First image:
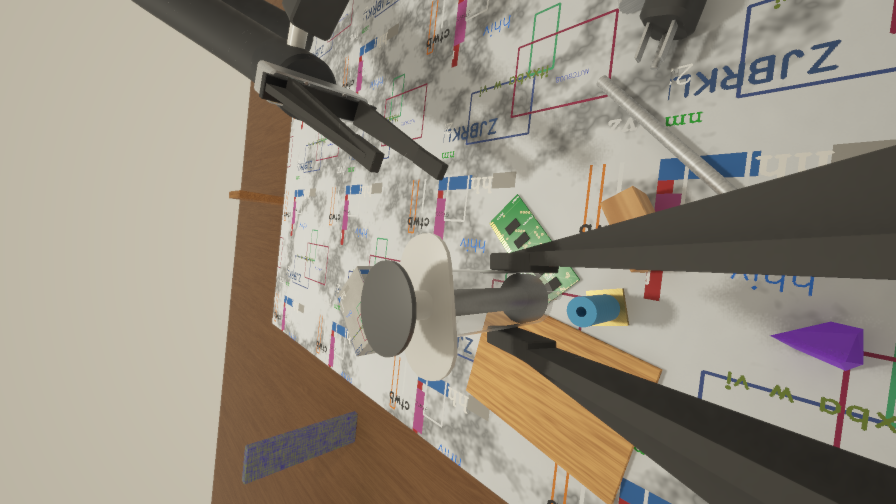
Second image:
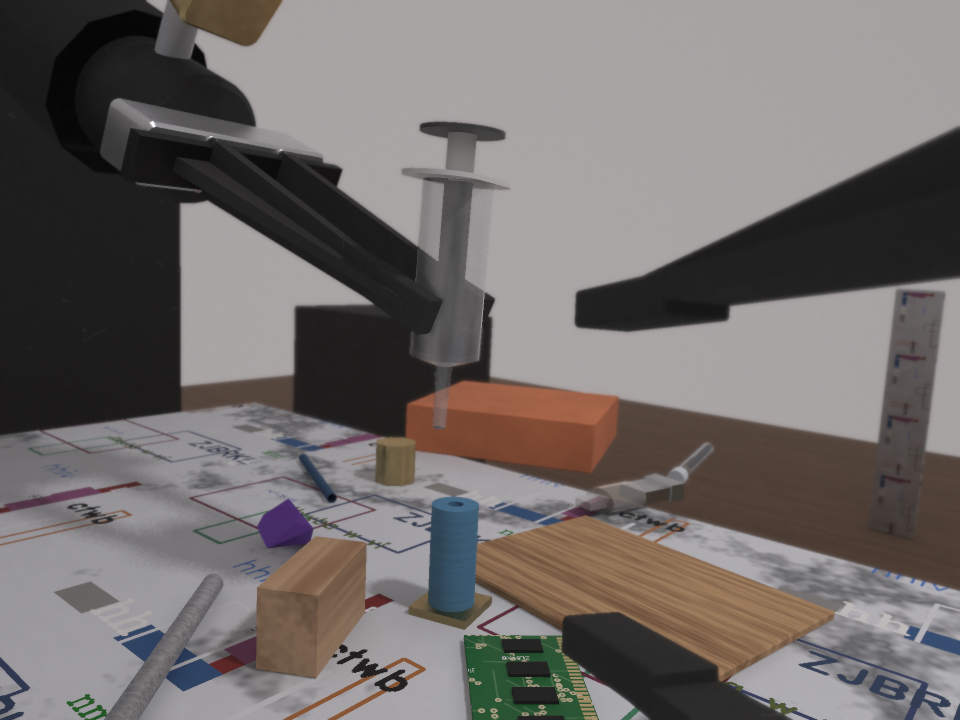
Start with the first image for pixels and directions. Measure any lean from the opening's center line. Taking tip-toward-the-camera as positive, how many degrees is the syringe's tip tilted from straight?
3 degrees

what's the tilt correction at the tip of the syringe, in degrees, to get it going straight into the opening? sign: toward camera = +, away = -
-3°

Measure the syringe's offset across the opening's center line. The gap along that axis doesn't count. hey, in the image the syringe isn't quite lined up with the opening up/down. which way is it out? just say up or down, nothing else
up

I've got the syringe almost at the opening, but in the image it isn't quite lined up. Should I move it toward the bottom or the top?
bottom

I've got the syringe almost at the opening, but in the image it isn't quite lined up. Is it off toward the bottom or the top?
top

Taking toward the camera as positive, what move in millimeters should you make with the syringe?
-3.3 mm

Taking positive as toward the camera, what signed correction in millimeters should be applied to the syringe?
-3.3 mm

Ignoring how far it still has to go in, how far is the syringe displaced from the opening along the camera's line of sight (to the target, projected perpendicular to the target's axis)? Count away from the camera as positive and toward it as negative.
-3.3 mm
